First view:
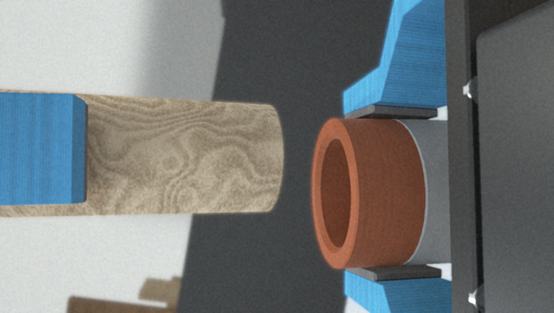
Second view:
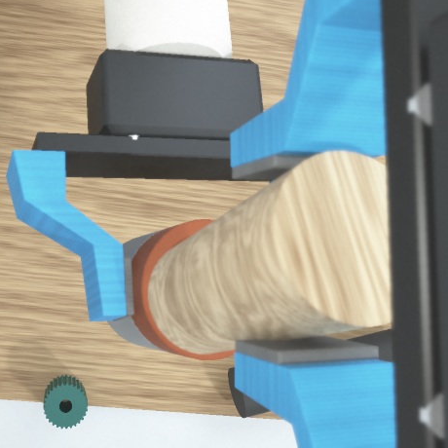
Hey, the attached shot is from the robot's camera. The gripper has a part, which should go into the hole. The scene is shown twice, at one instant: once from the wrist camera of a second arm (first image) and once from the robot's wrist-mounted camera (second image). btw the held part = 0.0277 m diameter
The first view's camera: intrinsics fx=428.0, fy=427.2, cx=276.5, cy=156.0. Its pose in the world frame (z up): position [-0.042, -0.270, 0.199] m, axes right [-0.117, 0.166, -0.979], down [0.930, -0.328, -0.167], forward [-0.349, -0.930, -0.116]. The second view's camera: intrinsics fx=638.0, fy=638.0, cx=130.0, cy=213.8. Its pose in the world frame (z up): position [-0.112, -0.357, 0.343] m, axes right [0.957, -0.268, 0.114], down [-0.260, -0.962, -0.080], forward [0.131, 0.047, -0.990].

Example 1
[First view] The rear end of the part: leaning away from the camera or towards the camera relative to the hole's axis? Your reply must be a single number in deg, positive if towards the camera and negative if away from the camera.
8
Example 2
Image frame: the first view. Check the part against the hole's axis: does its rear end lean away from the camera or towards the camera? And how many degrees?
towards, 8°
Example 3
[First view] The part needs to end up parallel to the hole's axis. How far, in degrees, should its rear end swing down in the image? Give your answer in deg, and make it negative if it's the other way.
1
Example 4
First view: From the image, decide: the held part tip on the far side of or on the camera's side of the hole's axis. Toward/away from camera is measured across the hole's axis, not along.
far side
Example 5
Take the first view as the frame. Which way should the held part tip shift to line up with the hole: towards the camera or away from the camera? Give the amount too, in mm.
towards, 2.2 mm
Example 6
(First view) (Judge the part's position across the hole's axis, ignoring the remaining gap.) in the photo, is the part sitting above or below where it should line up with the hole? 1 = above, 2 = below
1
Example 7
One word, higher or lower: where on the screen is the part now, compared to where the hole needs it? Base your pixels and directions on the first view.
higher
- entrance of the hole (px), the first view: (330, 192)
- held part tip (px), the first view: (265, 158)
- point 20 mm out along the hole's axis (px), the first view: (254, 193)
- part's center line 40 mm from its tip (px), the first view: (99, 155)
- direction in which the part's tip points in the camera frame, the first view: [0.95, 0.02, 0.32]
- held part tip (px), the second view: (201, 296)
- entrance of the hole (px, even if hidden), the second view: (209, 288)
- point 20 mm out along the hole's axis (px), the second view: (241, 287)
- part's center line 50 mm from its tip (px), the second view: (309, 253)
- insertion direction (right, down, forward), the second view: [-0.28, 0.12, 0.95]
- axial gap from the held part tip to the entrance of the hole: 16.6 mm
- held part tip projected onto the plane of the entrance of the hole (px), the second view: (178, 296)
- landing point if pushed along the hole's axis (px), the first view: (327, 157)
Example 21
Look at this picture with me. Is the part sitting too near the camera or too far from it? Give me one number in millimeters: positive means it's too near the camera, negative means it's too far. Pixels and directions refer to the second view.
+9.2 mm
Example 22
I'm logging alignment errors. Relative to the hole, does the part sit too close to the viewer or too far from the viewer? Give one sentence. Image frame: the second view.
It sits too close to the viewer.
